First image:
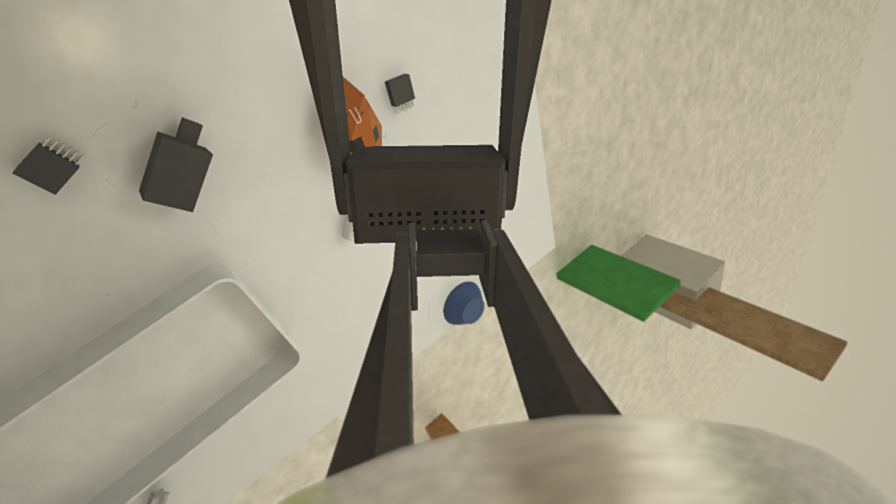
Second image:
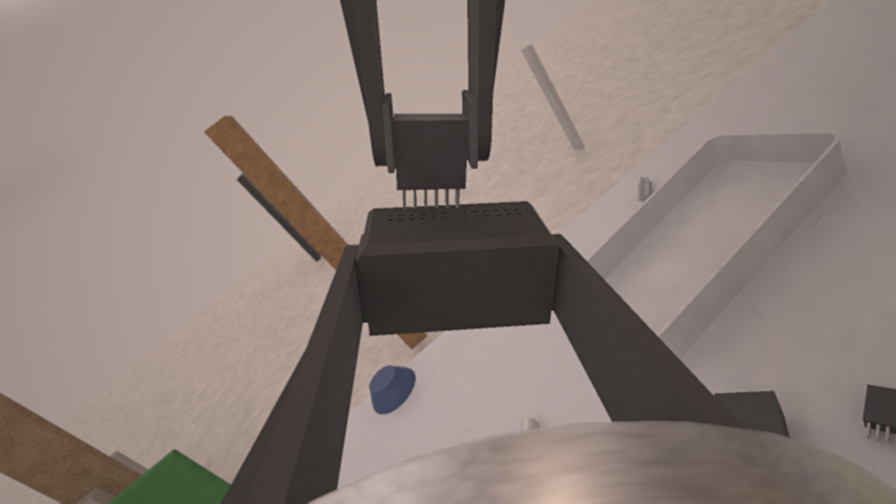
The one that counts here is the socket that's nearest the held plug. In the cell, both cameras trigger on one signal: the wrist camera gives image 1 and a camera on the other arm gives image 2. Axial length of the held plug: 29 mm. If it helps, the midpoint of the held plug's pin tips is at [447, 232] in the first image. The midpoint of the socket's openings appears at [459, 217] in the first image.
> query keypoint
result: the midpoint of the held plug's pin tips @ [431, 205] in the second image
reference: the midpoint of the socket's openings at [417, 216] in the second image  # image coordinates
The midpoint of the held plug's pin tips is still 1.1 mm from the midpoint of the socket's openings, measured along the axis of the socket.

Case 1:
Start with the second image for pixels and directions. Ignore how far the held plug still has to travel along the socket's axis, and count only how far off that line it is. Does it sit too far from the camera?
Yes.

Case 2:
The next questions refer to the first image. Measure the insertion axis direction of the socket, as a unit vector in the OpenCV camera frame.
[-0.08, -0.42, 0.90]

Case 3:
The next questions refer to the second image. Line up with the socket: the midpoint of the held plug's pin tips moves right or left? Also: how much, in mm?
left, 4.5 mm

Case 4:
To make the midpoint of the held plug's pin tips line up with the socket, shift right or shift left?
left

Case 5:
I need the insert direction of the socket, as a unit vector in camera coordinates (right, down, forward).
[0.02, 0.88, 0.47]

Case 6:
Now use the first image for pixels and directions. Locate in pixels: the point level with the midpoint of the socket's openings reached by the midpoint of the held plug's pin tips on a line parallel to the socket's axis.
[446, 231]

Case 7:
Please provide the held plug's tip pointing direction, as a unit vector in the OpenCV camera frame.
[-0.05, -0.39, 0.92]

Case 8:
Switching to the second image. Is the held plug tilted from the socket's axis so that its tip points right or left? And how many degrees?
left, 2°

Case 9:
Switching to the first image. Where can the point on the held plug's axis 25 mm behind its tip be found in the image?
[450, 260]

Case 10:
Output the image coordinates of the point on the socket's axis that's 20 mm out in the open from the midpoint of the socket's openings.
[464, 238]

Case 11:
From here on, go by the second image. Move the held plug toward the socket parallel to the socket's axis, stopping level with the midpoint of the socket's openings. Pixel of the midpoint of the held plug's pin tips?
[431, 208]

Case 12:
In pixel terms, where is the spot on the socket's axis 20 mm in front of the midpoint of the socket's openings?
[414, 154]

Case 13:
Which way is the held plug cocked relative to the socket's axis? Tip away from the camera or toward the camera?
away

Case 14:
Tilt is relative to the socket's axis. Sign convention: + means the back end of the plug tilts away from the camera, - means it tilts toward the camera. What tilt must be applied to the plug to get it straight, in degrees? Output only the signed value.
+2

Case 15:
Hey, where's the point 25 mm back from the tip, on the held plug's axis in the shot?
[430, 130]

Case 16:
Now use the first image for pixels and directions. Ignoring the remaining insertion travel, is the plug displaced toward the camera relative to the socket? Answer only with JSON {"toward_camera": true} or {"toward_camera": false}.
{"toward_camera": false}

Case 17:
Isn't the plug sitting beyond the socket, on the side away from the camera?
Yes

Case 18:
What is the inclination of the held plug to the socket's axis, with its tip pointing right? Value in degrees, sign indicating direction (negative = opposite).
+1
